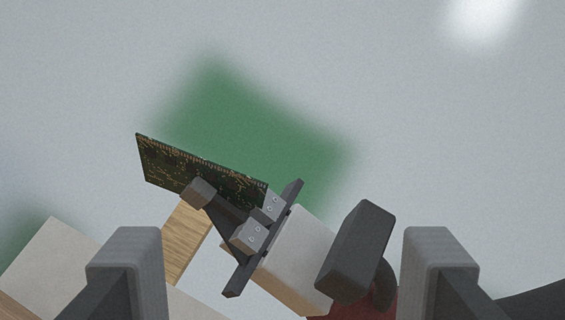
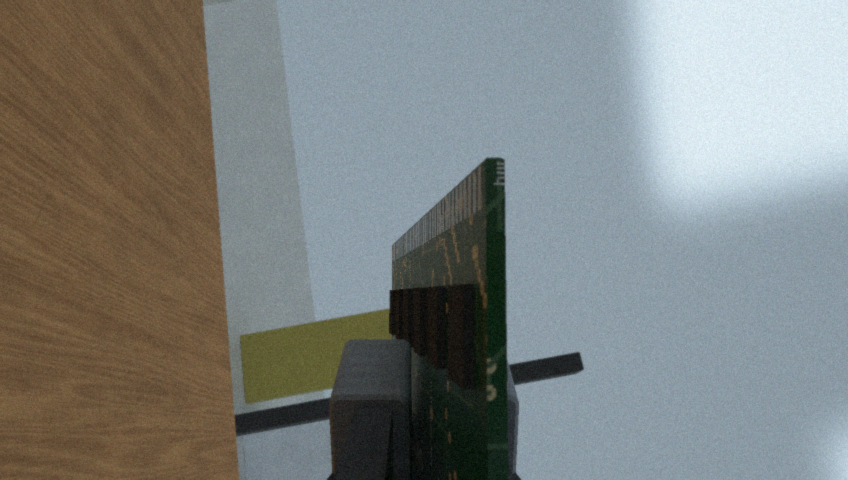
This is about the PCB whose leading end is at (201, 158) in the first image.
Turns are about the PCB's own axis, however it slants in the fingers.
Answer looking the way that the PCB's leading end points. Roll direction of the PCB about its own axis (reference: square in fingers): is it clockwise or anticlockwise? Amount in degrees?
clockwise, 8°

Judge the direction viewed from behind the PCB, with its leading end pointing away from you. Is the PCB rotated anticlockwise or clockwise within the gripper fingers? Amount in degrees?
clockwise, 8°

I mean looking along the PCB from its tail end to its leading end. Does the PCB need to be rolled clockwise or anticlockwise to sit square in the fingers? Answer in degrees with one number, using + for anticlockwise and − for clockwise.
8
